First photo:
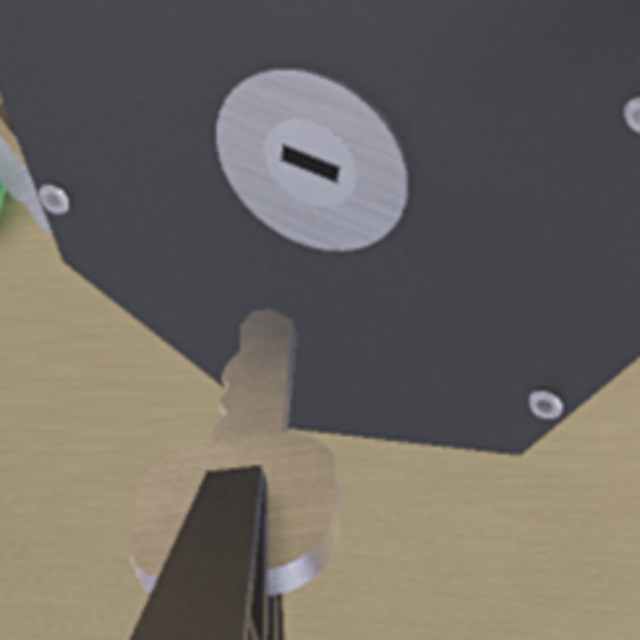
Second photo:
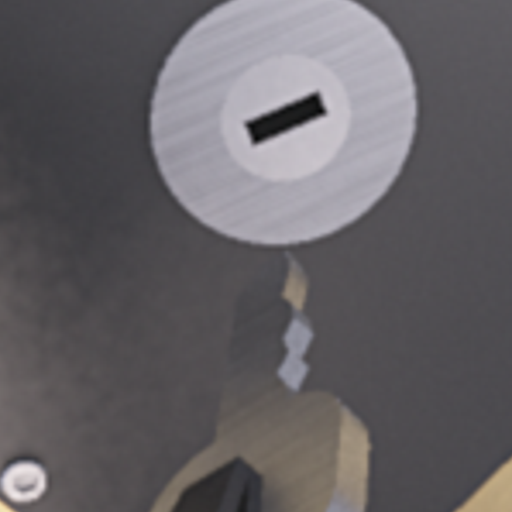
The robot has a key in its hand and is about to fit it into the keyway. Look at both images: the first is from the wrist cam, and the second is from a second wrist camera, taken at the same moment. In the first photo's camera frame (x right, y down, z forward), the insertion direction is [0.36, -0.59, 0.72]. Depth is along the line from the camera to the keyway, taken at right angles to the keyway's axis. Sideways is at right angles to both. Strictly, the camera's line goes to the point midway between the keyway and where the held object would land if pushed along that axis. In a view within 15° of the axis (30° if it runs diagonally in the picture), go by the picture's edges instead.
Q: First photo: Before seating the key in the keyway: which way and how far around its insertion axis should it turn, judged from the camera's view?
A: clockwise 20°

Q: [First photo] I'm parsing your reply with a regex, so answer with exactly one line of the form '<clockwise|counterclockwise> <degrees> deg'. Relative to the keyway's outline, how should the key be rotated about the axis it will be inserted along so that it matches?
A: clockwise 20 deg
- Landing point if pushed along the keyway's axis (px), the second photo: x=215, y=154
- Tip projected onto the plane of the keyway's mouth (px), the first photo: x=366, y=182

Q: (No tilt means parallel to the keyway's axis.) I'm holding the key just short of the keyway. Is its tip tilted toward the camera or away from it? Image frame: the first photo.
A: Away from the camera.

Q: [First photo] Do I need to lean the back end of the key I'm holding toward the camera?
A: No.
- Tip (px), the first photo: x=263, y=318
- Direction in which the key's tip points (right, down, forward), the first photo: [-0.02, -0.60, 0.80]
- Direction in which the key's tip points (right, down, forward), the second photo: [-0.02, -0.60, 0.80]
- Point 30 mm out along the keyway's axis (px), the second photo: x=354, y=213

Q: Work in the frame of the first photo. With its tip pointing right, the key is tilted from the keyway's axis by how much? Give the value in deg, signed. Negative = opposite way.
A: -17

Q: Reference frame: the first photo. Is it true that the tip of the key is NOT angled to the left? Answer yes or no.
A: no
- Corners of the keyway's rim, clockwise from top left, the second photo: x=242, y=122, x=319, y=89, x=328, y=114, x=253, y=147
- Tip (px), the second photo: x=282, y=265
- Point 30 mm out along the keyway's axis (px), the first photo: x=212, y=283
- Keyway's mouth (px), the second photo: x=286, y=118
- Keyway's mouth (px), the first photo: x=310, y=163
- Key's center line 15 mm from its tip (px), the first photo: x=253, y=392
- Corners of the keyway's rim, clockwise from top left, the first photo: x=282, y=143, x=340, y=166, x=337, y=183, x=280, y=160

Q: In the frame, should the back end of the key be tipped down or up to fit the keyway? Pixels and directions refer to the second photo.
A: up

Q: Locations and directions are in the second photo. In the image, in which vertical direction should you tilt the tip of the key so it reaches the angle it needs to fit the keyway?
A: Down

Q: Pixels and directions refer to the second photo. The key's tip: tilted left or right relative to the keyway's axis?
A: Right
